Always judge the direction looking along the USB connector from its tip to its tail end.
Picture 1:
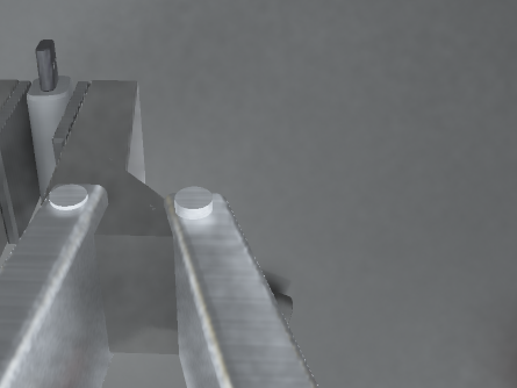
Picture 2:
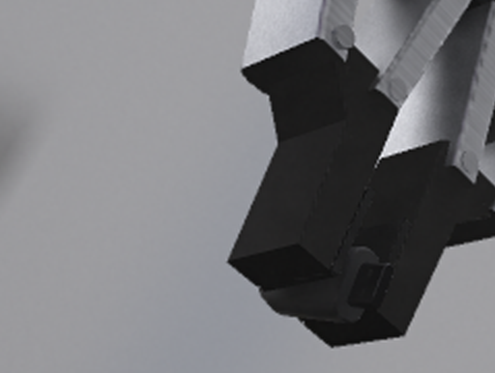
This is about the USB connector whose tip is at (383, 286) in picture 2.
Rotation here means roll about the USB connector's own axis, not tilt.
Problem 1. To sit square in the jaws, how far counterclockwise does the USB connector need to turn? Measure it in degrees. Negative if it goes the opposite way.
-9.7
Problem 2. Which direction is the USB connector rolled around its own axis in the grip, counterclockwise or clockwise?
counterclockwise
